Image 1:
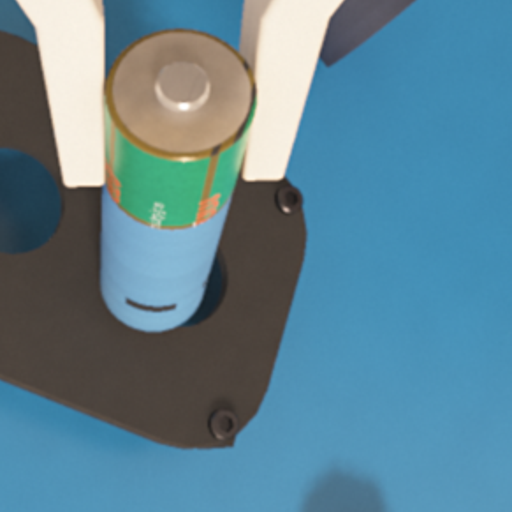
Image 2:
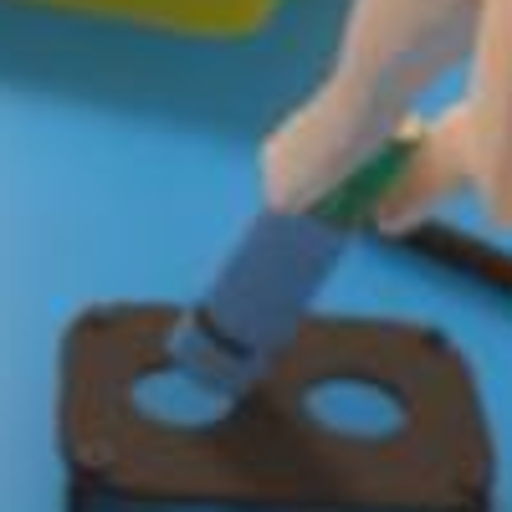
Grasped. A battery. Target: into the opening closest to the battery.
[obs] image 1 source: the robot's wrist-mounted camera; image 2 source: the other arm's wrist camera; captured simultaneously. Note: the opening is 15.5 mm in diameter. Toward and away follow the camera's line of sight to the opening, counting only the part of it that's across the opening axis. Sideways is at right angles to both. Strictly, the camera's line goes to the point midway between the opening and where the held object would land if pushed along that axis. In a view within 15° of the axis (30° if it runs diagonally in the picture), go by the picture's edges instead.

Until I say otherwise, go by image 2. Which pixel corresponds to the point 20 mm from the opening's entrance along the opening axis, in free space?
[196, 280]
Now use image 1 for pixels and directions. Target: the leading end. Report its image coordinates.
[152, 282]
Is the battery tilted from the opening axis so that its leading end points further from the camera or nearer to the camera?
further
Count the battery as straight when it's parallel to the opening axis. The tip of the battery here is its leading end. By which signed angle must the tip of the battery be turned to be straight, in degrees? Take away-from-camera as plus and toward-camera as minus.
-12°
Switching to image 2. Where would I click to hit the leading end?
[210, 364]
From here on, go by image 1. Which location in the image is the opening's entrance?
[178, 272]
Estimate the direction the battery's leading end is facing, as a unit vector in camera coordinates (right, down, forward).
[0.01, 0.38, 0.92]
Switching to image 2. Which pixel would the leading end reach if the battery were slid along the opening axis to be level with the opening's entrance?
[208, 378]
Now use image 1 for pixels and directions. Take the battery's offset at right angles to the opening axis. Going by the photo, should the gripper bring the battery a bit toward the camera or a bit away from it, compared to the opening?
A bit away from the camera, 5.6 mm.
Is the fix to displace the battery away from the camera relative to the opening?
Yes
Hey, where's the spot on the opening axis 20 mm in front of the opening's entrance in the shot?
[243, 242]
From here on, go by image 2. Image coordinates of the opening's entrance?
[182, 392]
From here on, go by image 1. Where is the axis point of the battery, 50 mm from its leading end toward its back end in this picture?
[181, 90]
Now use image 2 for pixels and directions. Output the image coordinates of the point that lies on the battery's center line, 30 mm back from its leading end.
[308, 216]
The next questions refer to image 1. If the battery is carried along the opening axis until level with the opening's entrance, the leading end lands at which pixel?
[145, 286]
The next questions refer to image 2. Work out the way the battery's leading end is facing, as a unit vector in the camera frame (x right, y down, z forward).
[-0.41, 0.69, 0.60]
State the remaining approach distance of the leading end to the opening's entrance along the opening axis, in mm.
2.5 mm
